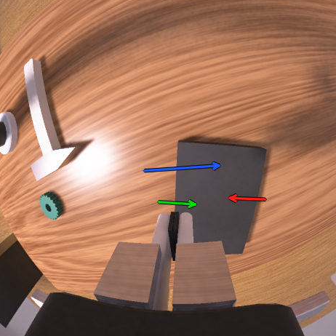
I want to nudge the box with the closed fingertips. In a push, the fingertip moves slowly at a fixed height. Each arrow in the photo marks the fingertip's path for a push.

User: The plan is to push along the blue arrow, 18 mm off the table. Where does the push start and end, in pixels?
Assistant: From [144, 170] to [219, 165]

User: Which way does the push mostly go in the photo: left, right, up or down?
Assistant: right

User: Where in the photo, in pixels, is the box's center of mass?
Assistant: [215, 205]

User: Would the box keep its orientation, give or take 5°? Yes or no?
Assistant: No
